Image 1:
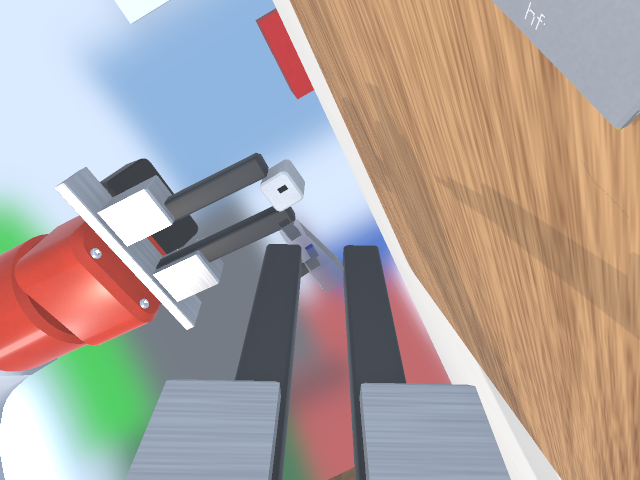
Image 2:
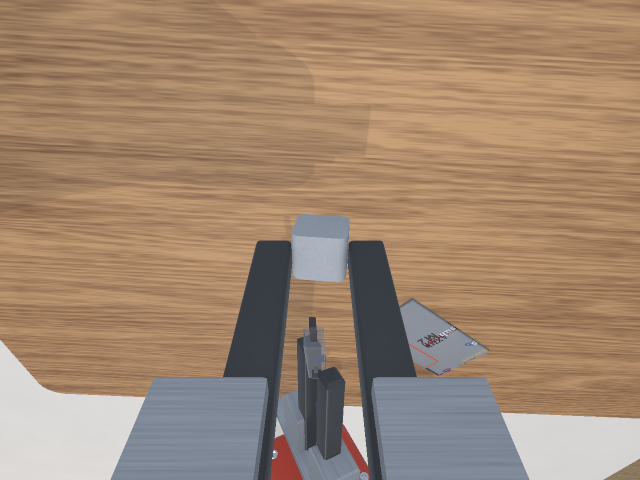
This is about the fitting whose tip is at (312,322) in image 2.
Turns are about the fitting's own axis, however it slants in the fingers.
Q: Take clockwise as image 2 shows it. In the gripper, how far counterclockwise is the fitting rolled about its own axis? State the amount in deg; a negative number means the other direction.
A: -28
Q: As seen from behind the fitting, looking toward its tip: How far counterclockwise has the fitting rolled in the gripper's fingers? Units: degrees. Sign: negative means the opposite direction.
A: 28
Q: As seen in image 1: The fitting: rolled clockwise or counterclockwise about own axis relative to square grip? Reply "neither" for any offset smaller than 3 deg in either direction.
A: Counterclockwise
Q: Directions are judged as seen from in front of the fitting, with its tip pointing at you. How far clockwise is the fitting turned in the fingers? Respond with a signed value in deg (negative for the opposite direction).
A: 28
